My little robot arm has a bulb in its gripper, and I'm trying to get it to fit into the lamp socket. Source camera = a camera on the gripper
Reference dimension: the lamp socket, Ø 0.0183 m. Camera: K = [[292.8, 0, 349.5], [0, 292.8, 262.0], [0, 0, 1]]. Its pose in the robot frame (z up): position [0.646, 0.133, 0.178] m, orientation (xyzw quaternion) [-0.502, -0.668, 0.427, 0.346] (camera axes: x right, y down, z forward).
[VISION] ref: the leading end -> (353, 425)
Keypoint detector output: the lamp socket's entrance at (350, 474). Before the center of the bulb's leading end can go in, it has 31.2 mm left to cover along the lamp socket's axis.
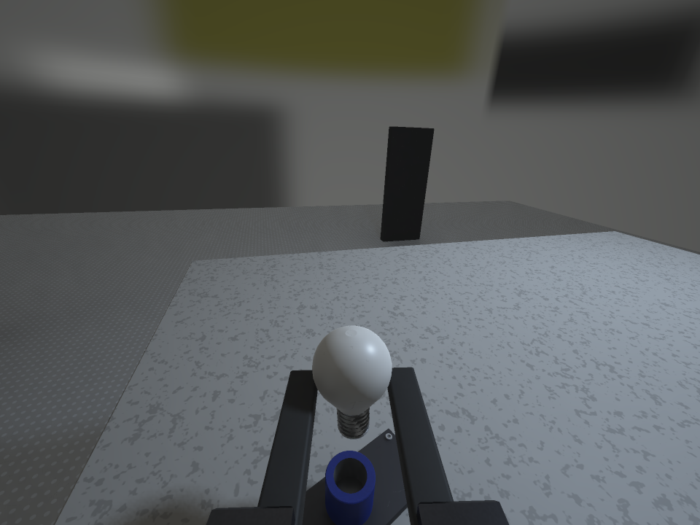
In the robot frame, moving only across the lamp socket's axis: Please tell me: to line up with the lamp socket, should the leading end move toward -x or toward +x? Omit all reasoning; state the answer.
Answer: +x

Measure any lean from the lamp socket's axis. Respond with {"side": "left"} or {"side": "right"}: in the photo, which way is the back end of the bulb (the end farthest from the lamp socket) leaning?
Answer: {"side": "left"}

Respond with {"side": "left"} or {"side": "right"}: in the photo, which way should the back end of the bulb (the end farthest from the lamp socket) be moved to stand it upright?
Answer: {"side": "right"}

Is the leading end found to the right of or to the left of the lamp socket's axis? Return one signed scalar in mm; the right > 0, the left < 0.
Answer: 0.3

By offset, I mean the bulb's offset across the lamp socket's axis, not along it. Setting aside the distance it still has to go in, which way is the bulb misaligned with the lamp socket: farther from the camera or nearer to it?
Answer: Farther

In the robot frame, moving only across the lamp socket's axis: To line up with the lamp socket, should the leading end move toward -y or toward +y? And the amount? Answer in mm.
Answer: +y, 0.9 mm

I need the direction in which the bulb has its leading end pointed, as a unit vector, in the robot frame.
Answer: [0.01, 0.06, -1.00]

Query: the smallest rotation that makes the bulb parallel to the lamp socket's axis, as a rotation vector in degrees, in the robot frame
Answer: [-4, 1, 0]

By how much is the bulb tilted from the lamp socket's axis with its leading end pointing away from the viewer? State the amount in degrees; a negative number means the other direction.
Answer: -1

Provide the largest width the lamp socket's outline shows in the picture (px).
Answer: 36 px

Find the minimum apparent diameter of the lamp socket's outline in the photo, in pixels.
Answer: 33 px

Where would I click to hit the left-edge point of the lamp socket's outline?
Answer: (333, 473)

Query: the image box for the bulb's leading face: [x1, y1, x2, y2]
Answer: [338, 413, 368, 439]

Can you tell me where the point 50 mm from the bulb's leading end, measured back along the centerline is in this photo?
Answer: (351, 346)

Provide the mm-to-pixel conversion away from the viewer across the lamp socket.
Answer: 1.9

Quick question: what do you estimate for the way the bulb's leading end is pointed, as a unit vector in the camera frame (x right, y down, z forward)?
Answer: [0.02, 0.93, 0.37]

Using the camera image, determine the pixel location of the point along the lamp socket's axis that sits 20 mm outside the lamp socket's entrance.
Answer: (351, 450)

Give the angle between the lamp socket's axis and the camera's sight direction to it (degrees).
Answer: 31°

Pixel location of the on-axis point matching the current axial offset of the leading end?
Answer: (352, 435)

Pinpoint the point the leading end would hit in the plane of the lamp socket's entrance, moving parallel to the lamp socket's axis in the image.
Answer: (351, 464)

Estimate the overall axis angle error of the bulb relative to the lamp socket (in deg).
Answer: 4°
